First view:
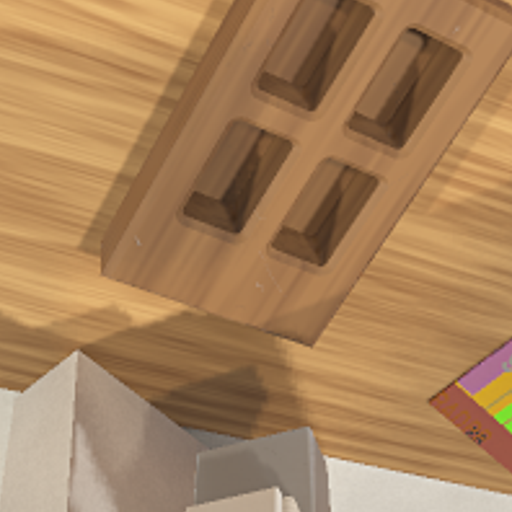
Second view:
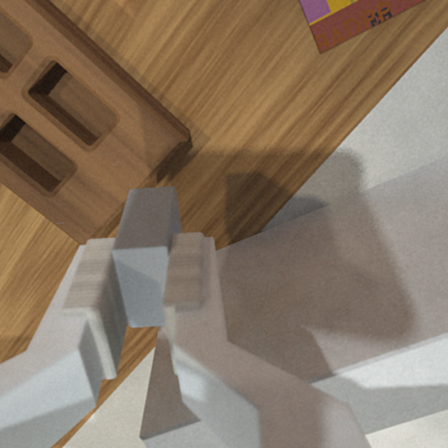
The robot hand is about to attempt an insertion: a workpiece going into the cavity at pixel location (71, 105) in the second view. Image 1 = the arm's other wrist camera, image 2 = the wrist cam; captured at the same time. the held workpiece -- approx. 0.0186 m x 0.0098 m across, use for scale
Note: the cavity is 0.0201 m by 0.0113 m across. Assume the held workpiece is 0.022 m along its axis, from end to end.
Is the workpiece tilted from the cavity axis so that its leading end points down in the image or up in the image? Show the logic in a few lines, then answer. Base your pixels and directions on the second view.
Leading end at (158, 224)
20 mm back along its center line: (148, 282)
If it were straight, that would be at (146, 269)
The difference has a component of 13.7 px down in the image
At about 4.71 px/mm, that's 13.7 / 4.71 = 2.9 mm
Its back end leans asin(2.9 / 20) = 8° that way, so its leading end points up in the image
=> up

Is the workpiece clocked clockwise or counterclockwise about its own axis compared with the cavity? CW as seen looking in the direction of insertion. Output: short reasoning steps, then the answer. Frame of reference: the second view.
Across its leading end, its midline runs from (136, 226) to (180, 223)
Matched to the cavity, that would run from (144, 238) to (173, 210)
So it's rolled about 42° clockwise
=> clockwise

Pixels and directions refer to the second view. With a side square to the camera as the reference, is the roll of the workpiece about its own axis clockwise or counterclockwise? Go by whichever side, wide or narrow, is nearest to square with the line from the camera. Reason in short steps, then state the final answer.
Across its leading end, its midline runs from (136, 226) to (180, 223)
Square to the camera, that would run from (136, 221) to (180, 228)
So it's rolled about 16° counterclockwise
=> counterclockwise

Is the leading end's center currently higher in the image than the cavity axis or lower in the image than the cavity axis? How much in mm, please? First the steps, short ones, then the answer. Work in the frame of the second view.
Leading end at (158, 224), cavity at (71, 105)
Gap along the axis ≈ 24.4 mm
Pushed straight in, it lands at (168, 186)
Its miss has a component of 81.0 px down in the image
Scale that way ≈ 3.85 px/mm
Offset = 81.0 / 3.85 = 21.0 mm
=> 21.0 mm lower
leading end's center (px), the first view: (262, 459)
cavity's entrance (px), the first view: (326, 217)
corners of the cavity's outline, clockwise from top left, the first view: (328, 159), (384, 183), (325, 272), (270, 251)
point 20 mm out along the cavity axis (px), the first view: (353, 292)
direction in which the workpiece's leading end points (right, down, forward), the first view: [0.00, -0.45, 0.89]
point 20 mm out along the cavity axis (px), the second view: (45, 124)
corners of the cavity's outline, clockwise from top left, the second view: (51, 58), (117, 117), (89, 149), (24, 93)
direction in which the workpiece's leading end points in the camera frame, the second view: [0.01, -0.55, 0.84]
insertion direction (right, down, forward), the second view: [0.02, -0.42, 0.91]
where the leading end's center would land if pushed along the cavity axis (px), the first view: (243, 351)

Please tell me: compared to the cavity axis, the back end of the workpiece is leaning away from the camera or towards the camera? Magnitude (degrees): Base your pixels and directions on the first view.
1° away
